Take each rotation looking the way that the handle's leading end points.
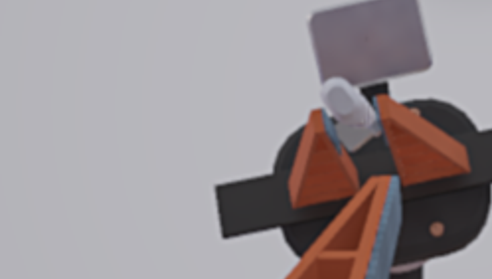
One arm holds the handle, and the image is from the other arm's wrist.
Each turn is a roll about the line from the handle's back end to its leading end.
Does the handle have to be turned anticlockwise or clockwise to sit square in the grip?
anticlockwise

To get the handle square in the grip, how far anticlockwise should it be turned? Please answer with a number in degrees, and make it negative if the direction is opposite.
28
